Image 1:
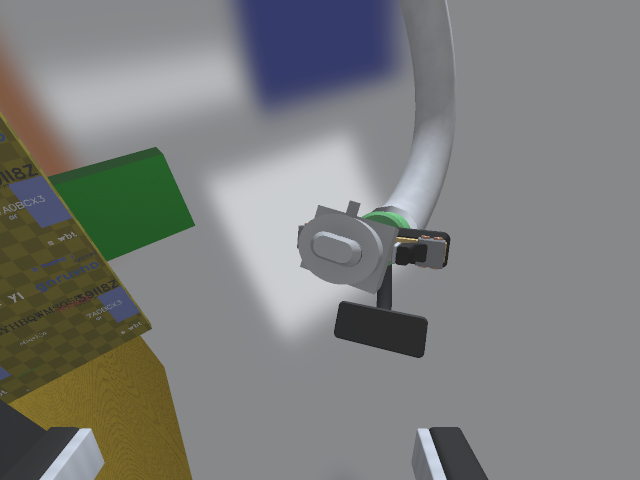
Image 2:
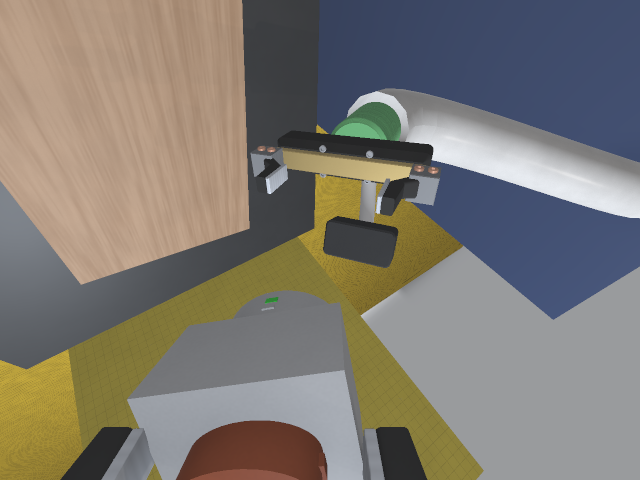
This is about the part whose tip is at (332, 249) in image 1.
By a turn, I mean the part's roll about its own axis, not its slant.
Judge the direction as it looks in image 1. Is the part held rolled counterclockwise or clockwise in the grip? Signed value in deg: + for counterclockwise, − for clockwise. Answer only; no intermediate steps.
-11
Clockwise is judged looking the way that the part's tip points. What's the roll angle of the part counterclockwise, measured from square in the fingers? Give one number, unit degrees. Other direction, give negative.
11
